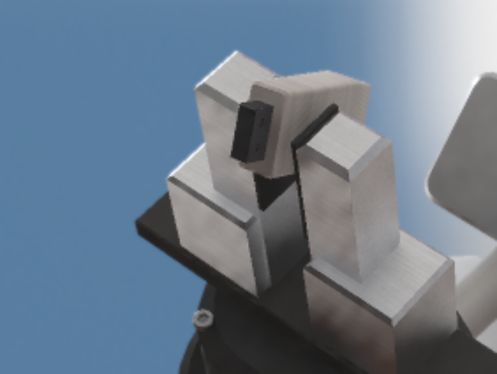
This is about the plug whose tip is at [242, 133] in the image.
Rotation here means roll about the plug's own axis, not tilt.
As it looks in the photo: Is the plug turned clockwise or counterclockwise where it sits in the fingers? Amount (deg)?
10 degrees counterclockwise
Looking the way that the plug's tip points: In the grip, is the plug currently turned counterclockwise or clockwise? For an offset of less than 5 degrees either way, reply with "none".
Clockwise
